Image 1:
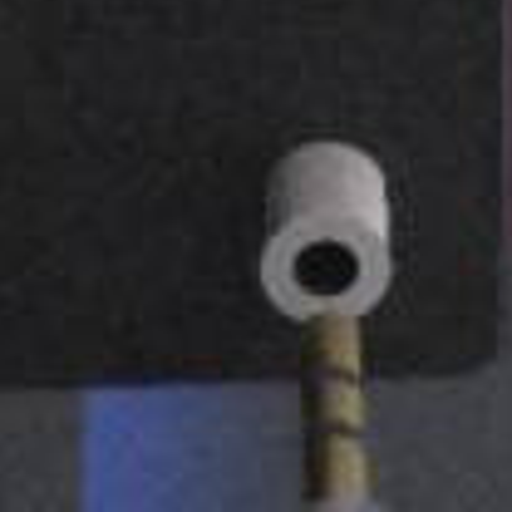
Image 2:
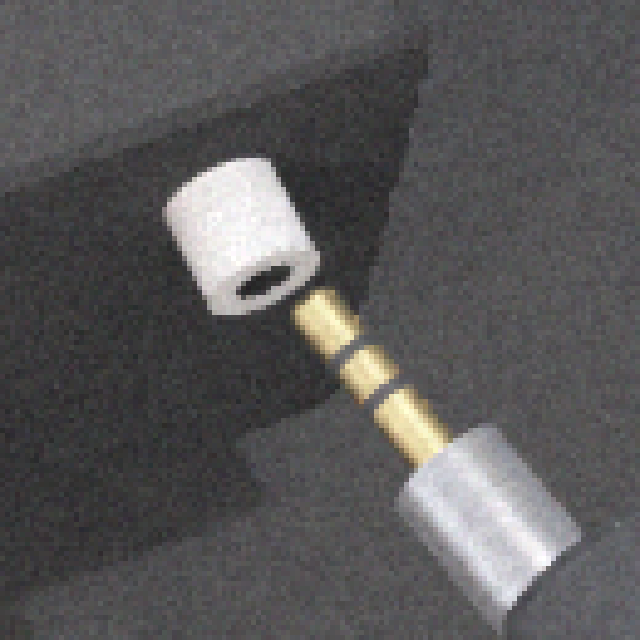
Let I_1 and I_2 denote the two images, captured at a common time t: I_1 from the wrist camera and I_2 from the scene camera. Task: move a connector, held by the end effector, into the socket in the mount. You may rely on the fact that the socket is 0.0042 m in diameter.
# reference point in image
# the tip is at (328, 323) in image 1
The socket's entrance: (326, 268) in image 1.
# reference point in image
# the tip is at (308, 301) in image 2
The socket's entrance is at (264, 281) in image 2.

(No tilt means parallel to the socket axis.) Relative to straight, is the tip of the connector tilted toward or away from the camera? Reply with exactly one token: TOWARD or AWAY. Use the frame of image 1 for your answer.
TOWARD
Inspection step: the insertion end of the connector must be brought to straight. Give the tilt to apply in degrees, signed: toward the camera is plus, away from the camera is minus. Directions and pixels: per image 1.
-12°
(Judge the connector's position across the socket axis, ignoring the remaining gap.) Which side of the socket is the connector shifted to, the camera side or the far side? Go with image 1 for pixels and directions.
The far side, 2.0 mm.
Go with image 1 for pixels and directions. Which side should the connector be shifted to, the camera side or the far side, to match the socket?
The camera side, 2.0 mm.
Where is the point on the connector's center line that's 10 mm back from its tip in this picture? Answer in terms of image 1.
(334, 478)
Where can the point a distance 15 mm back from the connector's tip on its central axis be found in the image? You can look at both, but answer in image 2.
(456, 480)
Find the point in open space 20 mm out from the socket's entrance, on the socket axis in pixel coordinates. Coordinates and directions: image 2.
(402, 553)
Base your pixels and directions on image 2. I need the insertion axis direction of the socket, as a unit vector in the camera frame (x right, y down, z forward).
[-0.38, -0.76, 0.52]
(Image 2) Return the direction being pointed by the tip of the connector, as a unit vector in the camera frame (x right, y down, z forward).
[-0.57, -0.67, 0.48]
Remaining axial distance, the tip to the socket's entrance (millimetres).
2.4 mm
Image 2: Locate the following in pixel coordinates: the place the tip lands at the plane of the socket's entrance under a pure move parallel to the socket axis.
(292, 270)
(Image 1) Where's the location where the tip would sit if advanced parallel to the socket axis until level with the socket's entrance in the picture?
(327, 296)
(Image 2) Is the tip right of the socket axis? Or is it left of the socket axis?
Right
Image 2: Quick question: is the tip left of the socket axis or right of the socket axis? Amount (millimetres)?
2.0 mm right
